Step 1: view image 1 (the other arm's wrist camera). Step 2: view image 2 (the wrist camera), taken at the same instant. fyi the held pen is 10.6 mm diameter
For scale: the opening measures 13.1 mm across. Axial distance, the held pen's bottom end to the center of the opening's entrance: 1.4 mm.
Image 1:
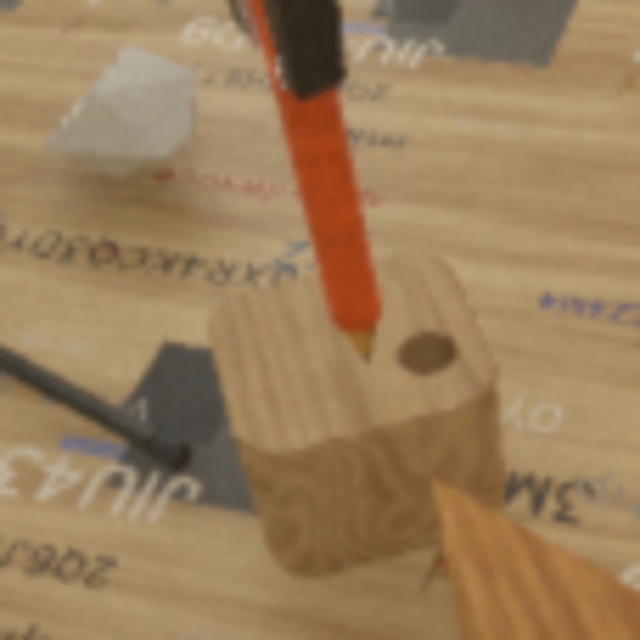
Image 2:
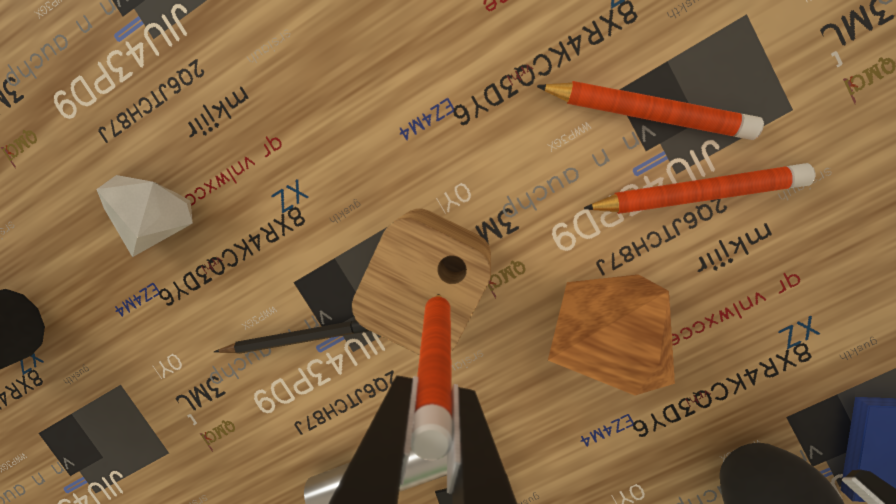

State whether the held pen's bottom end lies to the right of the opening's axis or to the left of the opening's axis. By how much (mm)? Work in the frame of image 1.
Left, 13 mm
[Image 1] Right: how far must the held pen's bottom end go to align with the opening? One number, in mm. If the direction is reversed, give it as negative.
13
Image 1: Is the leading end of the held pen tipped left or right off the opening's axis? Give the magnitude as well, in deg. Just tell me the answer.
Right, 1 degree
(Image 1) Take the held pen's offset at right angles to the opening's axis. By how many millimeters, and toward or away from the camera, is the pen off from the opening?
1 mm toward the camera.
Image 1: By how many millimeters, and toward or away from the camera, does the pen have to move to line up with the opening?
1 mm away from the camera.
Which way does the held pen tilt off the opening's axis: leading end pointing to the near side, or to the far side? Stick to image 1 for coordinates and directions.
Far side
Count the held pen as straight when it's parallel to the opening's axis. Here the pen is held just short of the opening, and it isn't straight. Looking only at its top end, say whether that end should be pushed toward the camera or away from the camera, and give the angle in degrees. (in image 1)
Away from the camera, 7°
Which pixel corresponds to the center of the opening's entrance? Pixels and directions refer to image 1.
(427, 353)
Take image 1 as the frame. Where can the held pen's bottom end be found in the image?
(367, 361)
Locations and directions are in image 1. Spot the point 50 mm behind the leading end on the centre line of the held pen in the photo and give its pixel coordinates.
(327, 187)
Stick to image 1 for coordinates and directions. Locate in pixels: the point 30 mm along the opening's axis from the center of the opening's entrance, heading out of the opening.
(412, 241)
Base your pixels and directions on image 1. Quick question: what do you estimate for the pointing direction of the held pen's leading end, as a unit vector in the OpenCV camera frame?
[0.07, 0.57, 0.82]
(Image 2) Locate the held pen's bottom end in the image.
(438, 294)
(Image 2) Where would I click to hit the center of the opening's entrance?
(452, 269)
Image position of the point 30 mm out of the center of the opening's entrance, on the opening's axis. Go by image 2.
(446, 287)
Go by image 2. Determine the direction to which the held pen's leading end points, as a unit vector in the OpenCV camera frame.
[0.00, -0.27, 0.96]
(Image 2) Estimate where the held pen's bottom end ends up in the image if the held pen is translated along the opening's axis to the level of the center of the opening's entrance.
(438, 294)
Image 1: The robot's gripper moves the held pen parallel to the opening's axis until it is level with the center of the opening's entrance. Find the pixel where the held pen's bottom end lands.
(368, 366)
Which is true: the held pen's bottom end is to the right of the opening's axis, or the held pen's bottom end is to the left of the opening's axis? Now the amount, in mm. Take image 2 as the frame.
Left, 6 mm
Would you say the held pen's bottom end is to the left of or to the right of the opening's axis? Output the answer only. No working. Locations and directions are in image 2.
Left
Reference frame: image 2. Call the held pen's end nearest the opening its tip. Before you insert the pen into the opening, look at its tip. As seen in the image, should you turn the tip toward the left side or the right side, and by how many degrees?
The right side, 5 degrees
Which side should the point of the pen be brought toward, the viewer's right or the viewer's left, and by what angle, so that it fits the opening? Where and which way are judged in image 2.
The viewer's right, 5°
